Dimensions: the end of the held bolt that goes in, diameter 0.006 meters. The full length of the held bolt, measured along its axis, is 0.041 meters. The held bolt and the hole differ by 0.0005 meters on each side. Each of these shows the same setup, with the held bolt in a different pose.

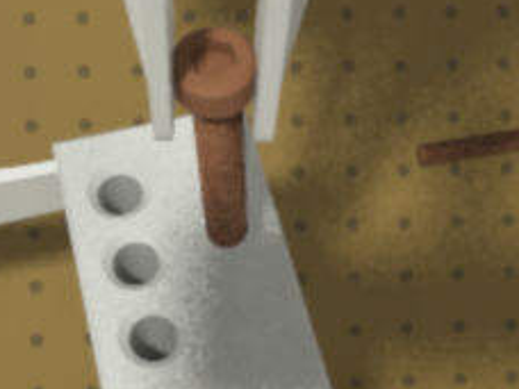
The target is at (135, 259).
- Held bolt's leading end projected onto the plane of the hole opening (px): (226, 256)
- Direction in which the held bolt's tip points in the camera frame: [0.06, 0.49, 0.87]

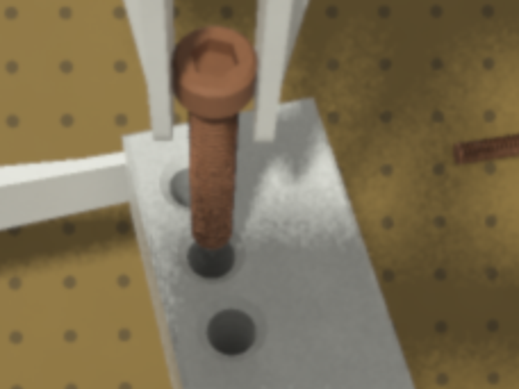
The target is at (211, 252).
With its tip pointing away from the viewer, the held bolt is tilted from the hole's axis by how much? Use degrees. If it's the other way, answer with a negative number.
0
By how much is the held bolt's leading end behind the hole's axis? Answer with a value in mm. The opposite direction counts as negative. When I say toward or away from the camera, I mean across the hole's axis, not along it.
0.0
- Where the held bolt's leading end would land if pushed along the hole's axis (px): (211, 252)
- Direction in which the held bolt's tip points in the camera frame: [0.00, 0.49, 0.87]

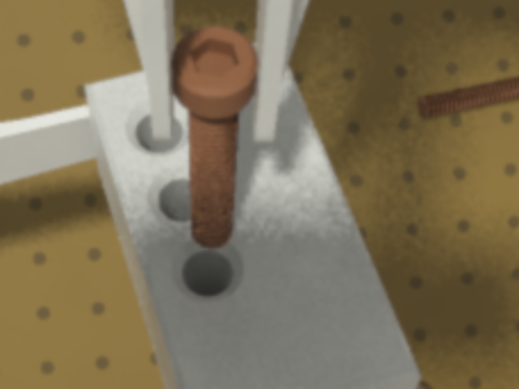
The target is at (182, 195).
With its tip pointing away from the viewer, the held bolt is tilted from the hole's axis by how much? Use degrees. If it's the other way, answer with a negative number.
0
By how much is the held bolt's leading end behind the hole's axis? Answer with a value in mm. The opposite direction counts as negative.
-5.8
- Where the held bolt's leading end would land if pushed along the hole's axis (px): (211, 231)
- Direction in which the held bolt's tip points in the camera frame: [0.00, 0.49, 0.87]

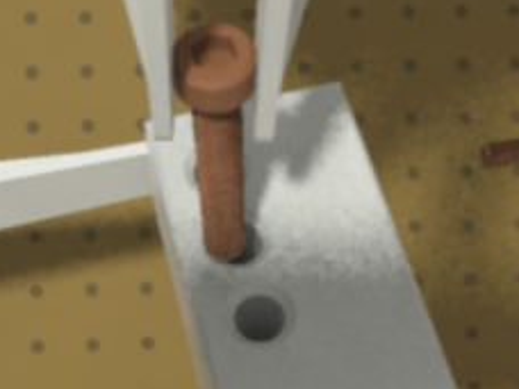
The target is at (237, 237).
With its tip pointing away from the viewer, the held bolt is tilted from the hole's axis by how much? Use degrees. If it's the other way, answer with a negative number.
-2
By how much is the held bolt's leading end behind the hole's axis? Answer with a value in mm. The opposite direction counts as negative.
-1.6
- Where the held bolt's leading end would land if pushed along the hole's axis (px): (224, 247)
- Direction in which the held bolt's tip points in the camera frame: [0.05, 0.54, 0.84]

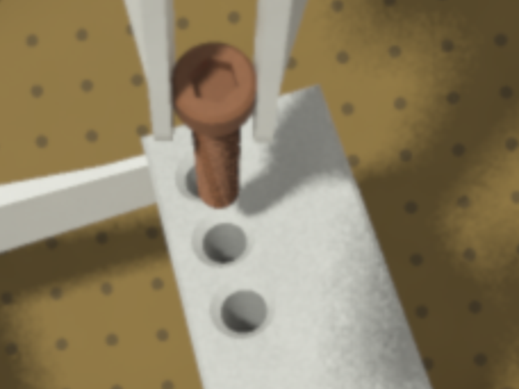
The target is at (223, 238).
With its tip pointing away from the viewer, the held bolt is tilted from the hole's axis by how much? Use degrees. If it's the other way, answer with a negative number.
+15
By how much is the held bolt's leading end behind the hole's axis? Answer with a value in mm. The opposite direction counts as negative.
-0.6
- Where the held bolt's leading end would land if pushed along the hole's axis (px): (235, 238)
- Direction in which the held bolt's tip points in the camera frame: [0.03, 0.29, 0.96]

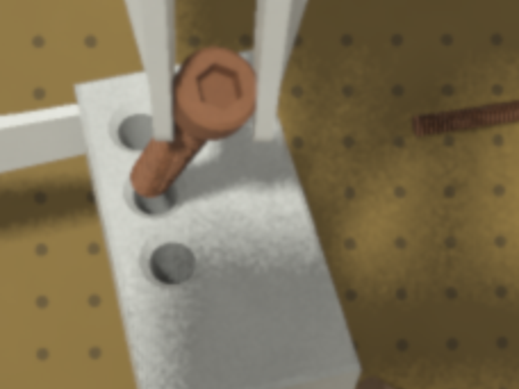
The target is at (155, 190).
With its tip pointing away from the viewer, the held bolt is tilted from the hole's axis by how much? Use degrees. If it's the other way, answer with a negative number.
+17
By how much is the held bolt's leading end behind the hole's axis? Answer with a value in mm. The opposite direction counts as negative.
-5.1
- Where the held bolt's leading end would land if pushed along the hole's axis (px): (153, 220)
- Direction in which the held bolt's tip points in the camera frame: [-0.23, 0.23, 0.95]

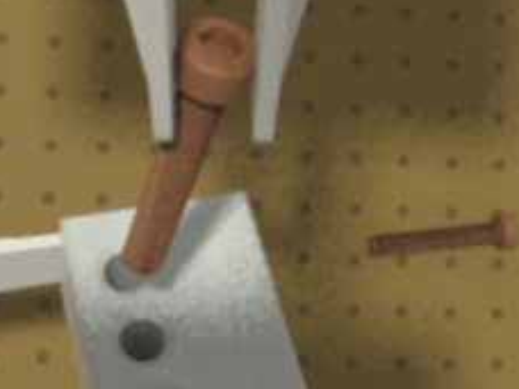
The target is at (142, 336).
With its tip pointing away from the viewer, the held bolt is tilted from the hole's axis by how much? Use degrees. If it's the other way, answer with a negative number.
-7
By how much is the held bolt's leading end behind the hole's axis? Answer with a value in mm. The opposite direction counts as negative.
+1.9
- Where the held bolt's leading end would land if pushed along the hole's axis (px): (135, 323)
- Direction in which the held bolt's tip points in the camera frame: [-0.25, 0.62, 0.74]

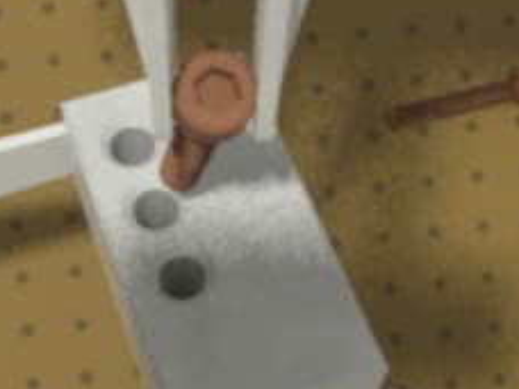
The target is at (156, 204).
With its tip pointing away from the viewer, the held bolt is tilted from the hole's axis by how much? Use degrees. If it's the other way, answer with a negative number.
+19
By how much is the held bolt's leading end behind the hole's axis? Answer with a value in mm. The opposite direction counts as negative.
+0.1
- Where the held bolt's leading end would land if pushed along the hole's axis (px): (180, 202)
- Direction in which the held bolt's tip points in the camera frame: [-0.12, 0.20, 0.97]
